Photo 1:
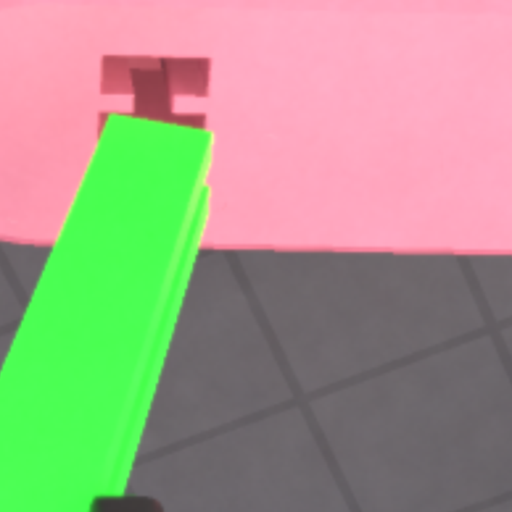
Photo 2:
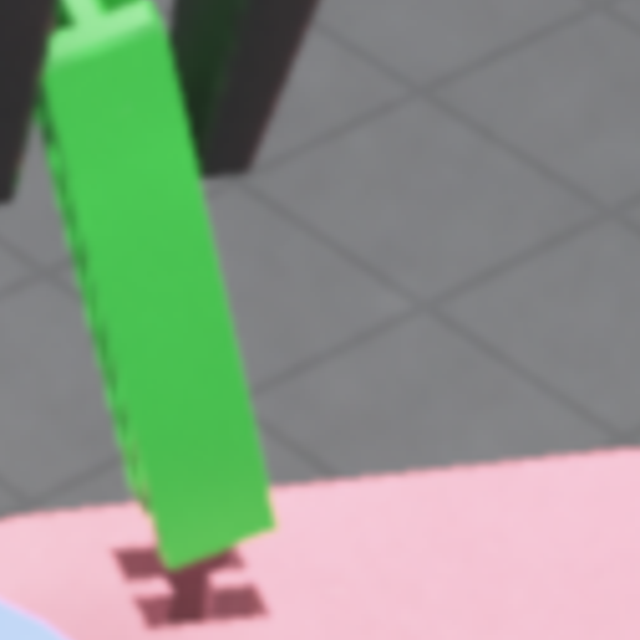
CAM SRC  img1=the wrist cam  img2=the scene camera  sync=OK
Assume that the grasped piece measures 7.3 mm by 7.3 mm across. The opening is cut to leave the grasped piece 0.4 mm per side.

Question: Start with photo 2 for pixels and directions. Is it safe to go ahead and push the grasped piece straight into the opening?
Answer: Not yet. Swing the grasped piece's back end 14° right and 14° to the far side, pivoting on its tip. Shift the grasped piece 0.8 mm to the far side. Then guide it straight in.
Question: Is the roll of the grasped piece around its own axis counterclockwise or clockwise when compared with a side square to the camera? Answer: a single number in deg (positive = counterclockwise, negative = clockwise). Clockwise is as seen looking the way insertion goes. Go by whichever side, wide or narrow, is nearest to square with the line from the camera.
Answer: 9
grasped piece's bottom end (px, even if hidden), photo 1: (160, 160)
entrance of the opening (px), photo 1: (153, 105)
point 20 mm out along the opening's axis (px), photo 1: (185, 261)
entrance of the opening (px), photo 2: (190, 581)
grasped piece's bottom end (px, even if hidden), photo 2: (205, 512)
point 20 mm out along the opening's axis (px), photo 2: (227, 333)
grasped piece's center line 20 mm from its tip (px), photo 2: (156, 310)
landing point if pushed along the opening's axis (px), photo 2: (193, 590)
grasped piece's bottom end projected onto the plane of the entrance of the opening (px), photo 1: (151, 115)
